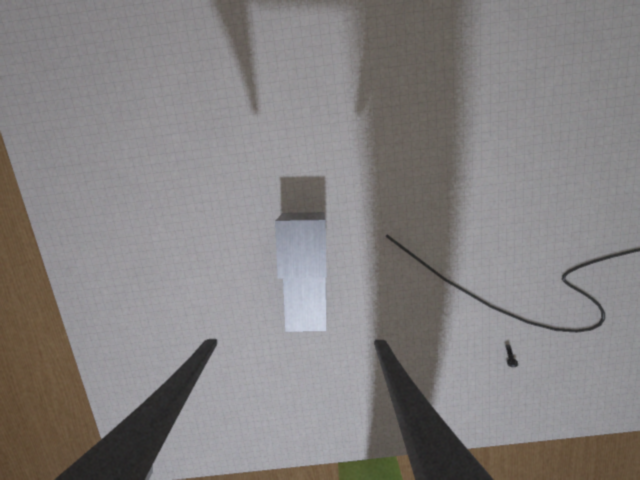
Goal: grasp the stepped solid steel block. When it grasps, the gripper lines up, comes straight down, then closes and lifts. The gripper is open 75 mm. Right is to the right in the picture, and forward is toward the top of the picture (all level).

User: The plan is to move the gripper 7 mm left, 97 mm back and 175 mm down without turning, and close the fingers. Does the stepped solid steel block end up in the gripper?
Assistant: No
